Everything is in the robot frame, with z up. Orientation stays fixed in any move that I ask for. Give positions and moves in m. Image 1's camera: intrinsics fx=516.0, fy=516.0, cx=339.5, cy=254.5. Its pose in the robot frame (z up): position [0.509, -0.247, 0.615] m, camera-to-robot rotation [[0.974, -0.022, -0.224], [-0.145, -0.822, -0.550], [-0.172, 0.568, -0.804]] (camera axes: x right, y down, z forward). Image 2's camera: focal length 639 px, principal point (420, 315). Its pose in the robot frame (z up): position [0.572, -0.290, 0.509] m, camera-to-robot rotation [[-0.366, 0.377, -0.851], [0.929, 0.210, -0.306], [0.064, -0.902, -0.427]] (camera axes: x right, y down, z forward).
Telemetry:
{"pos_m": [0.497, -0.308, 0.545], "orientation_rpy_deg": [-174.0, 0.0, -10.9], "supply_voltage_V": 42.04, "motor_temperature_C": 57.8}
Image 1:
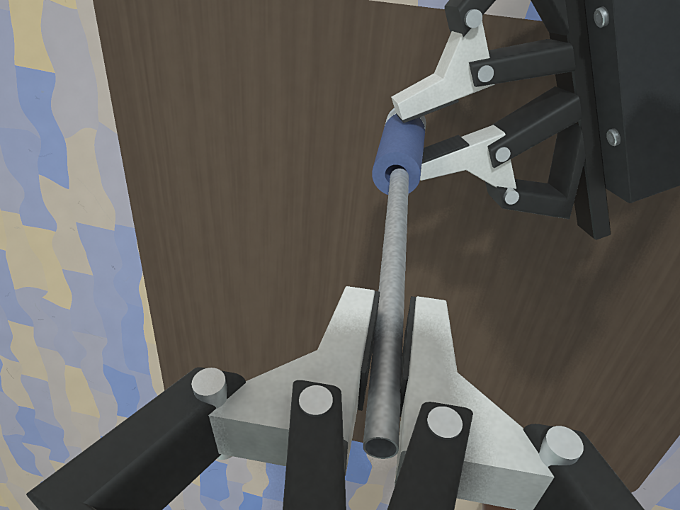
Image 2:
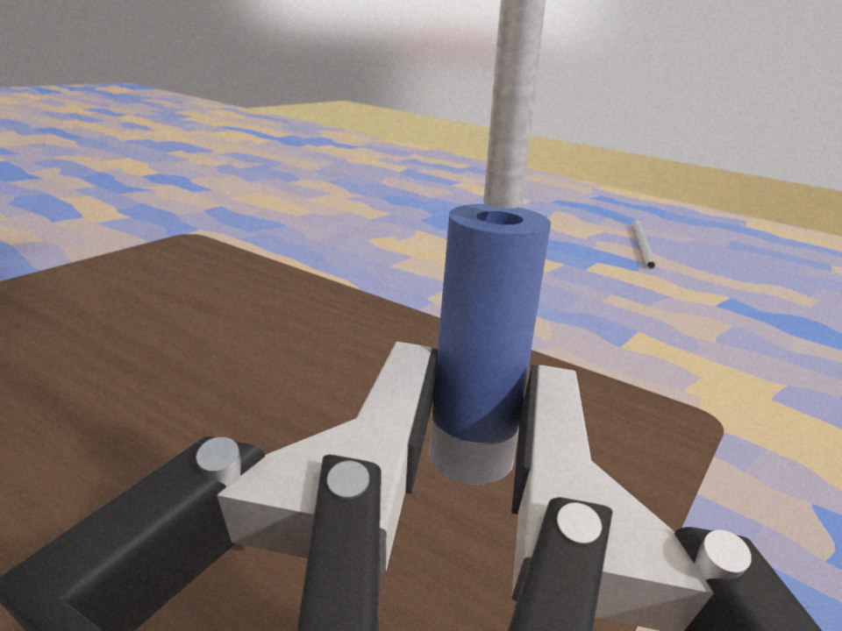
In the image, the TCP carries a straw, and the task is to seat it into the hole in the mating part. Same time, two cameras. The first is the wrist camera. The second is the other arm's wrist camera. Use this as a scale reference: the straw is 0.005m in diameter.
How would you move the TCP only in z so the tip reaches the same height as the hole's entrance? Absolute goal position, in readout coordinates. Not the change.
[0.497, -0.308, 0.543]

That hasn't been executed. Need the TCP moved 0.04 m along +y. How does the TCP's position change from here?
[0.000, 0.040, 0.000]

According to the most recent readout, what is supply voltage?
42.04 V
